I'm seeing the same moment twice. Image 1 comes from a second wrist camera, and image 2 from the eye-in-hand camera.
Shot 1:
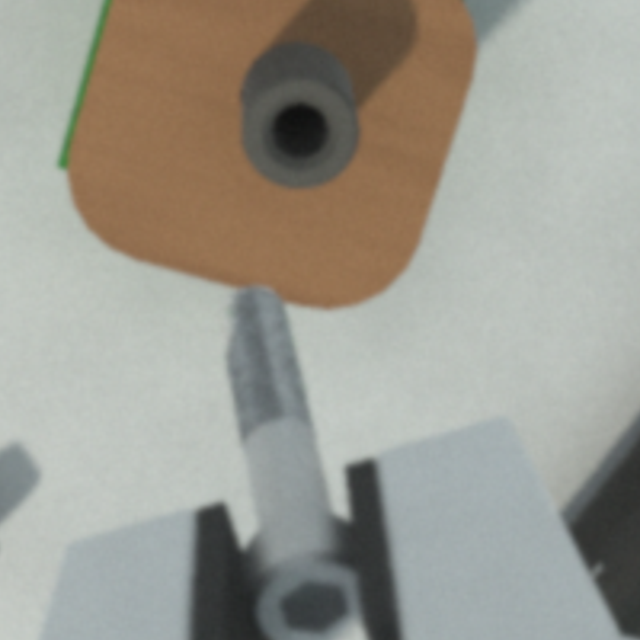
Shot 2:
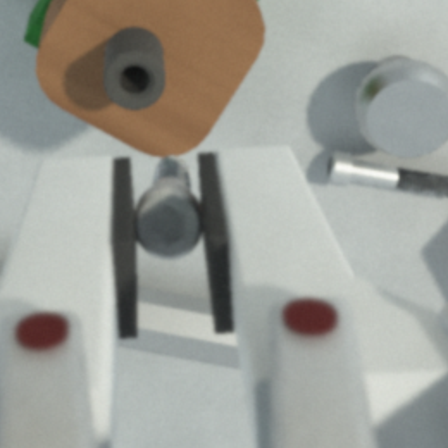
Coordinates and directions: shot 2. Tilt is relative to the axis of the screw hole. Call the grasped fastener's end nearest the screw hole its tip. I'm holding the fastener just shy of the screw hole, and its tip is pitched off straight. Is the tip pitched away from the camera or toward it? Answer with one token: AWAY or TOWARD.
AWAY
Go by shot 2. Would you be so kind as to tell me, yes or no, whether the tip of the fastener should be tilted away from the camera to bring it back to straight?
No
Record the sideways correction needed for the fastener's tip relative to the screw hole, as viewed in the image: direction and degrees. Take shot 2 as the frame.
Left, 3°
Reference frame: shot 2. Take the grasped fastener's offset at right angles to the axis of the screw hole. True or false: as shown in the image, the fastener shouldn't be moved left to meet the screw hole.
False
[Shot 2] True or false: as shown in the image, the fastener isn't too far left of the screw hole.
True
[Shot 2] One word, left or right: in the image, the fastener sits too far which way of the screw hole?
right
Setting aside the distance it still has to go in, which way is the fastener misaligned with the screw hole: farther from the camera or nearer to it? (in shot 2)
Nearer
